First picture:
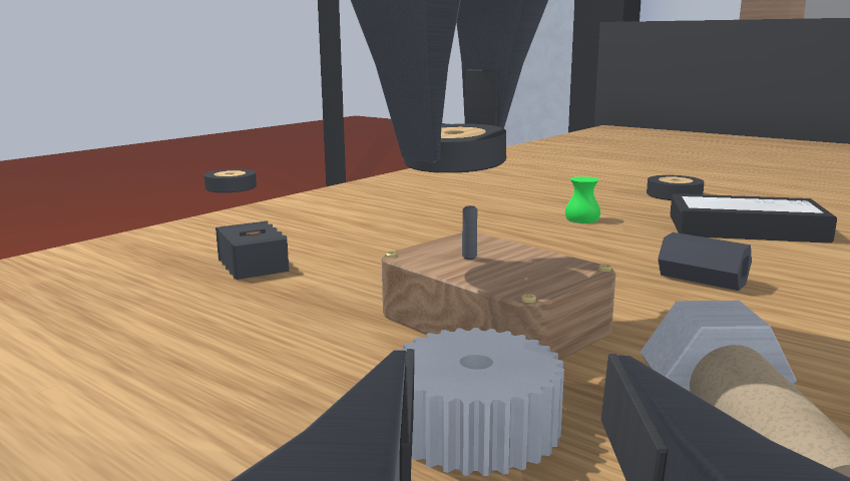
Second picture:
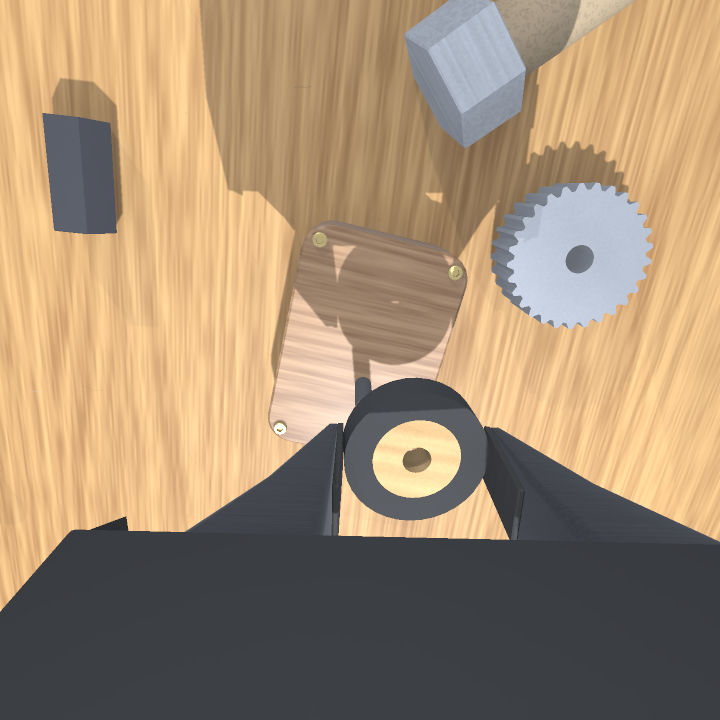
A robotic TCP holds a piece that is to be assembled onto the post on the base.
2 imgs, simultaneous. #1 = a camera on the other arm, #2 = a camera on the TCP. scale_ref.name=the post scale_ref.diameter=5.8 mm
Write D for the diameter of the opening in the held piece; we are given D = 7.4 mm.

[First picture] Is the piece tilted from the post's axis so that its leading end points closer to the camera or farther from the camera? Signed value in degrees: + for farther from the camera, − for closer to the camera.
2
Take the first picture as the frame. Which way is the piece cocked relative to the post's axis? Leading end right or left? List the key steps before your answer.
Leading end at [455, 161]
10 mm back along its center line: [454, 134]
If it were straight, that would be at [455, 134]
The difference has a component of 0.9 px left
At about 2.78 px/mm, that's 0.9 / 2.78 = 0.3 mm
Its back end leans asin(0.3 / 10) = 2° that way, so its leading end points right
=> right
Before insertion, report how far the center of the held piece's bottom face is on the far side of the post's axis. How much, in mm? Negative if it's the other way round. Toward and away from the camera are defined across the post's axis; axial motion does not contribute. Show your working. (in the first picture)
The first picture: leading end at [455, 161], post at [470, 206]
The second picture: leading end at [409, 438], post at [364, 409]
Let g be the gap along the axis, d the offset away from the first picture's camera, and s the offset to the right in the first picture
s ≈ -5.7 mm
In the first picture it looks 16.3 mm out along the axis: 0.97 g + 0.23 d = 16.3
In the second picture it looks 12.0 mm across the axis (right is positive): -0.9 d - 0.44 s = 12.0
Solving: g = 19.3 mm, d = -10.5 mm
=> -10.5
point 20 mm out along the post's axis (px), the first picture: [470, 155]
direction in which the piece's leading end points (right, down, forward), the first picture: [0.04, 0.95, 0.32]
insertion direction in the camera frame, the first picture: [0.01, 0.96, 0.28]
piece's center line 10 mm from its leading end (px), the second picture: [416, 458]
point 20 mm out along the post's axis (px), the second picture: [366, 441]
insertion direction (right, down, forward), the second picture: [-0.01, -0.33, 0.95]
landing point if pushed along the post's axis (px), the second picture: [402, 408]
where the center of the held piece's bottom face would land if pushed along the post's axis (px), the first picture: [454, 213]
